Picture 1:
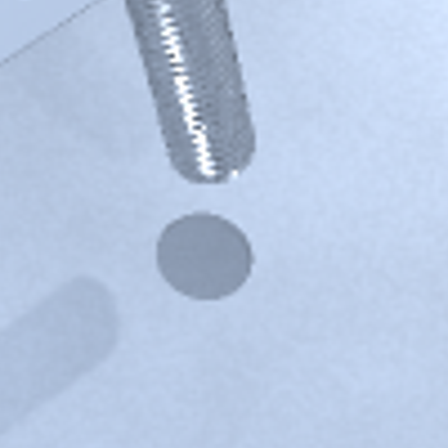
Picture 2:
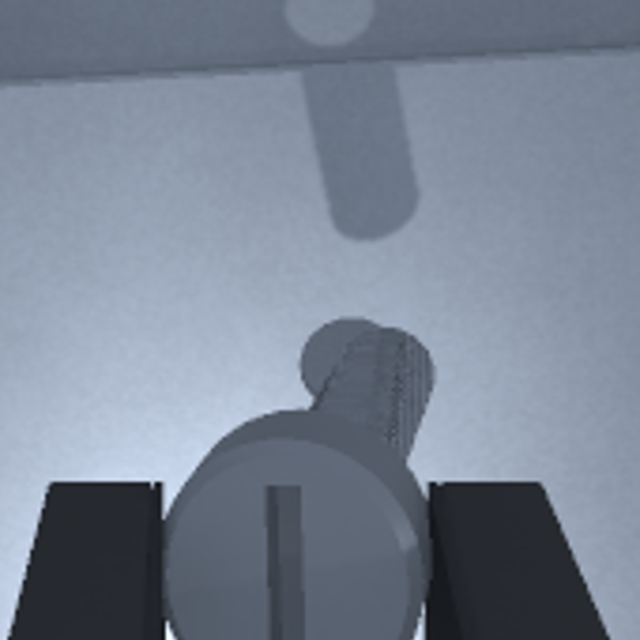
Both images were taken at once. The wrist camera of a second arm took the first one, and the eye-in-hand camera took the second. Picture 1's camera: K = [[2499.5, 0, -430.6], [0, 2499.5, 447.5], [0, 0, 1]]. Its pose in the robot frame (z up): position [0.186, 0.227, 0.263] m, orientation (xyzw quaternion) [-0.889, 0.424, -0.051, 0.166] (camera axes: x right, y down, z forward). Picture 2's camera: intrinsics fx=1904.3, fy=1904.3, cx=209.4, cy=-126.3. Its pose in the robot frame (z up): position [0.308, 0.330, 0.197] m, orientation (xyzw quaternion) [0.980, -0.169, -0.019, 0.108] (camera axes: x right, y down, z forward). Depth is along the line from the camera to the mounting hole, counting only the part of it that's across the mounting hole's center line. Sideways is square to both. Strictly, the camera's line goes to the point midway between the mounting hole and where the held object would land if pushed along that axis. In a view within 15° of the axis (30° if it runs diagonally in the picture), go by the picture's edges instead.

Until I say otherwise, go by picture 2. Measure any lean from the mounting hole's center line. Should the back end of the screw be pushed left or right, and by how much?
Right, 9°

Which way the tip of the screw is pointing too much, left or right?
It points too much to the right.

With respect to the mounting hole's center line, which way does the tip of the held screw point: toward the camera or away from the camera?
away

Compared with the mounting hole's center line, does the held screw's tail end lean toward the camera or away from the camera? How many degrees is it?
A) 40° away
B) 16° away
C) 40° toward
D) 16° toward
D

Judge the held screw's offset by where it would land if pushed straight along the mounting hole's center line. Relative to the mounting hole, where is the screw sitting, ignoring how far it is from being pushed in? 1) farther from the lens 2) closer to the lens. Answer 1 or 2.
2

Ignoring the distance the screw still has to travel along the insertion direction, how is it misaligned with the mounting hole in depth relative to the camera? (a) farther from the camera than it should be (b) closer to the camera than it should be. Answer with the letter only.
b
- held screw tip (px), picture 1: [212, 149]
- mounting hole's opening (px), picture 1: [203, 256]
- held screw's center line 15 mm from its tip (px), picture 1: [190, 59]
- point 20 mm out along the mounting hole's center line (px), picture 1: [247, 162]
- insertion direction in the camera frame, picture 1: [0.05, 0.34, 0.94]
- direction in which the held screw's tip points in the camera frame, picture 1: [0.34, 0.42, 0.84]
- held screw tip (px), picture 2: [387, 373]
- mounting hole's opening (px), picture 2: [351, 365]
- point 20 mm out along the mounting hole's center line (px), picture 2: [369, 485]
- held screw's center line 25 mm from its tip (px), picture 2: [347, 454]
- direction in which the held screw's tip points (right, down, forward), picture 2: [0.20, 0.03, 0.98]
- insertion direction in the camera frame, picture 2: [0.00, -0.22, 0.98]
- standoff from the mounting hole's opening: 11.6 mm
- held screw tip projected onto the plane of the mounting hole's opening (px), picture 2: [375, 310]
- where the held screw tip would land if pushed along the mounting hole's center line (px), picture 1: [189, 204]

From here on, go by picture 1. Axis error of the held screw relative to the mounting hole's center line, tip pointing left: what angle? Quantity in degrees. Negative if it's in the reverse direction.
-18

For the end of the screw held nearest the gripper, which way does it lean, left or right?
left
